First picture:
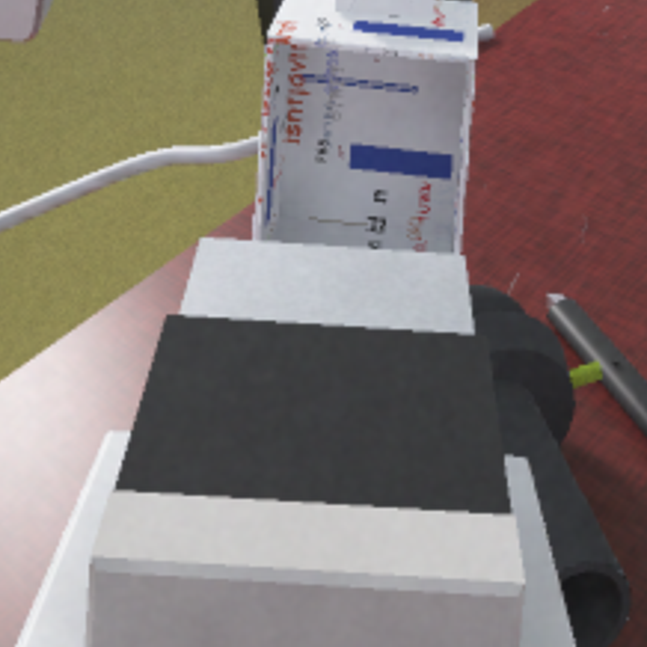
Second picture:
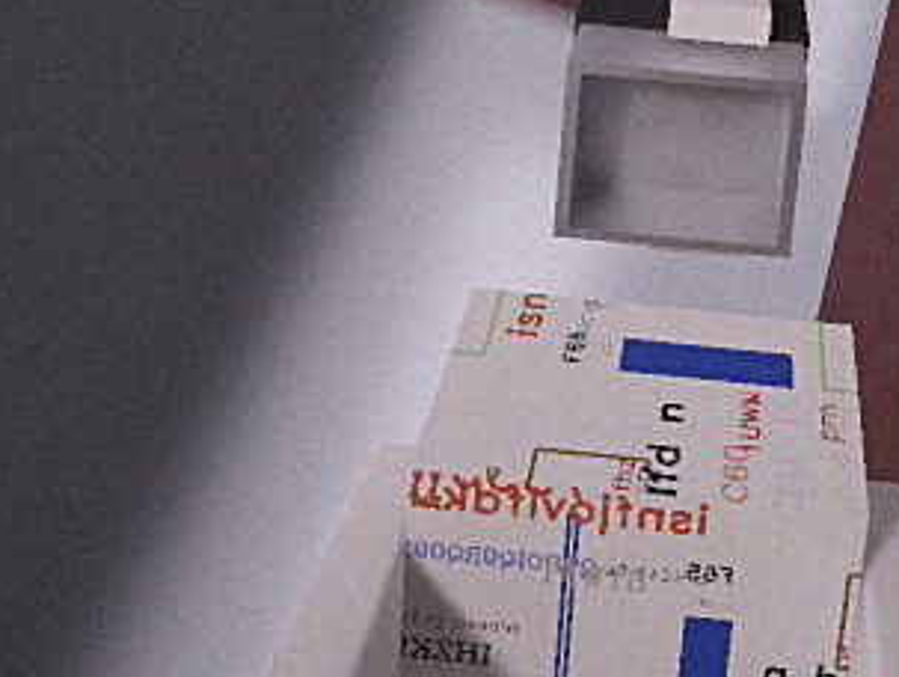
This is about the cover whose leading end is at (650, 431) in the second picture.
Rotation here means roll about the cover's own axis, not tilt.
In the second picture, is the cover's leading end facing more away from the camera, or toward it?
away
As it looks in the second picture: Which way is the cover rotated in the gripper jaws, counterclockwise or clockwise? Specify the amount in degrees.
0.1° counterclockwise
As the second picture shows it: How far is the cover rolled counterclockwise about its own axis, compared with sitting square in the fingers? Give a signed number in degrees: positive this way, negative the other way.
0.1
